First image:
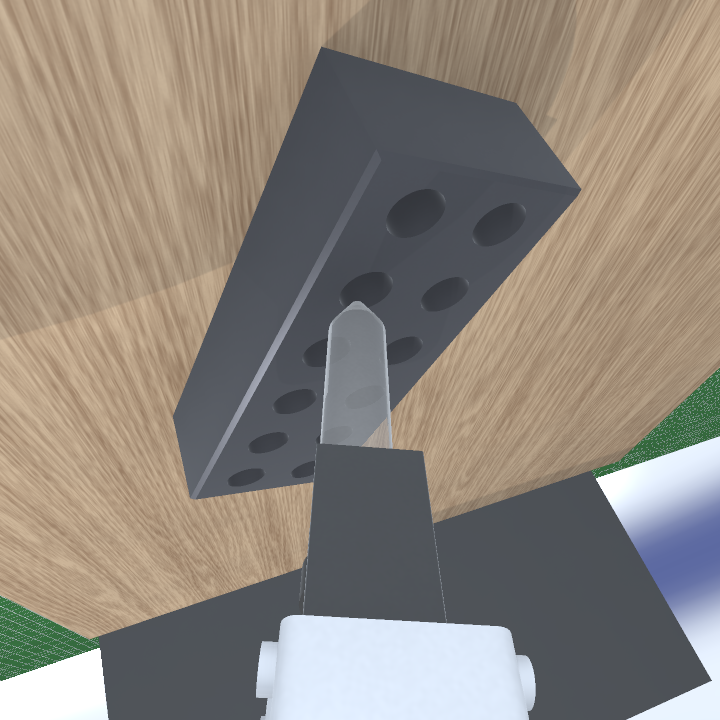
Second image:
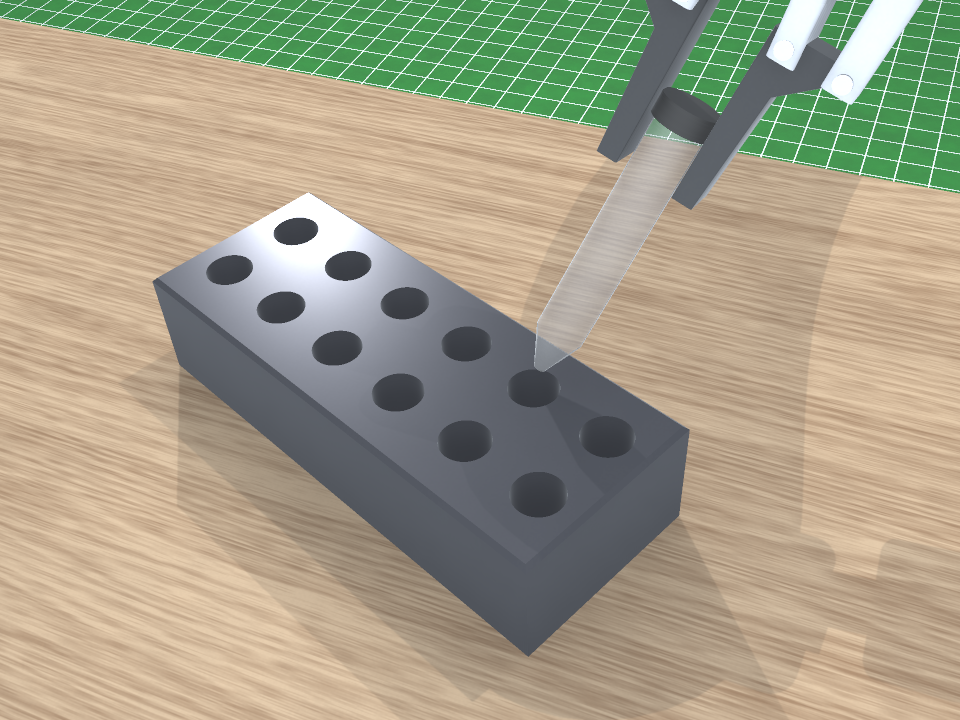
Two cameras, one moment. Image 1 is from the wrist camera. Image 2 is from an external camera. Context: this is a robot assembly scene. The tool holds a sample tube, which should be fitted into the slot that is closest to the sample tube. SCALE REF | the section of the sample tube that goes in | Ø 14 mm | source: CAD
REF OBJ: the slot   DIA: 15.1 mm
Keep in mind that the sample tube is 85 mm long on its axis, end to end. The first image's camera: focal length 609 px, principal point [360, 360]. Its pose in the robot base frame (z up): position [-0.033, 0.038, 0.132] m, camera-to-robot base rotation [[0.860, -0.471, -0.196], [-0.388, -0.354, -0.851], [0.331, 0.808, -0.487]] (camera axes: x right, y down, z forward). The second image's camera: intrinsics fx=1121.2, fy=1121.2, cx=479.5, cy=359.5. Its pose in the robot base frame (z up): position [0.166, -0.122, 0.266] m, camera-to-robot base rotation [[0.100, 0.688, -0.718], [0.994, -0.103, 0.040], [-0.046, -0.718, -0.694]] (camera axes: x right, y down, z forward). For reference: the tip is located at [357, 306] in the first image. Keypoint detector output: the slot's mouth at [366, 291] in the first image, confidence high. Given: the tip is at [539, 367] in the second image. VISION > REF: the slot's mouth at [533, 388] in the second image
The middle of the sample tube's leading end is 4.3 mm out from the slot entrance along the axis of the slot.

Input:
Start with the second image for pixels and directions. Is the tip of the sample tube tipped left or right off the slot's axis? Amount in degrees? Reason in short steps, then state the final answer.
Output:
Tip at [539, 367]
50 mm back along its center line: [624, 222]
If it were straight, that would be at [537, 225]
The difference has a component of 88.7 px right
At about 3.92 px/mm, that's 88.7 / 3.92 = 22.6 mm
Its tail end leans asin(22.6 / 50) = 27° that way, so its tip points left
Answer: left, 27°
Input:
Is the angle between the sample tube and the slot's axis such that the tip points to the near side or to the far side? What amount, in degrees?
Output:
near side, 12°
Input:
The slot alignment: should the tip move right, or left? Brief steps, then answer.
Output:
Tip at [539, 367], slot at [533, 388]
Gap along the axis ≈ 4.3 mm
Pushed straight in, it lands at [539, 378]
Its miss has a component of 6.2 px right
Scale that way ≈ 3.52 px/mm
Offset = 6.2 / 3.52 = 1.8 mm
Answer: left
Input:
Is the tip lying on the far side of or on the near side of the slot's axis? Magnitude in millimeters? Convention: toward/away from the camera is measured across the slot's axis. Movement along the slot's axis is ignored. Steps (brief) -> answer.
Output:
The second image: tip at [539, 367], slot at [533, 388]
The first image: tip at [357, 306], slot at [366, 291]
Let g be the gap along the axis, d the offset away from the second image's camera, and s the offset to the right in the second image
s ≈ 1.8 mm
In the second image it looks 5.7 mm out along the axis: 0.7 g + 0.71 d = 5.7
In the first image it looks -3.8 mm across the axis (right is positive): -1.0 d - 0.04 s = -3.8
Solving: g = 4.4 mm, d = 3.7 mm
Answer: far side, 3.7 mm
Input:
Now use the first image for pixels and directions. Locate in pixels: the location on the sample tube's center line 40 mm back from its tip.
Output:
[356, 407]
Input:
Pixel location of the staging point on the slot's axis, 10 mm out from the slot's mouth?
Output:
[379, 320]
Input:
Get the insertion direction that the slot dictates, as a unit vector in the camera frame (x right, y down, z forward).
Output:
[-0.33, -0.81, 0.49]
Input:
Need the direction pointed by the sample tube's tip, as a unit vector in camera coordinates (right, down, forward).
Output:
[0.00, -0.60, 0.80]
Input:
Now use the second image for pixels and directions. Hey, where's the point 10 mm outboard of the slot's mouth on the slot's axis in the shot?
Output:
[533, 362]
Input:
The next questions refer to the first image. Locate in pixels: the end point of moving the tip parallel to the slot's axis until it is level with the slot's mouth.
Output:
[351, 294]
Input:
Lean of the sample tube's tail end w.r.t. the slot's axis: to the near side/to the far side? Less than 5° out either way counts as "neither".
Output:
near side
